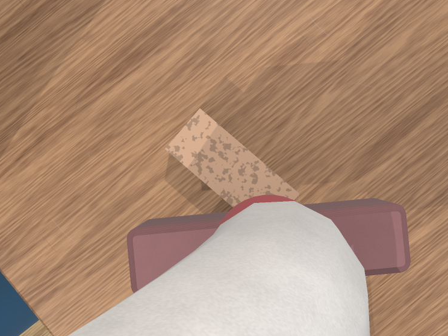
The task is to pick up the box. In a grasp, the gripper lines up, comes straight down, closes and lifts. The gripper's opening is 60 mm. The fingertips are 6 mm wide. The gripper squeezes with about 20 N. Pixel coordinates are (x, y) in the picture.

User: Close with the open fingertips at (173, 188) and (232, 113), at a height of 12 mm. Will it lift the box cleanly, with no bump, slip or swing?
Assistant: Yes.
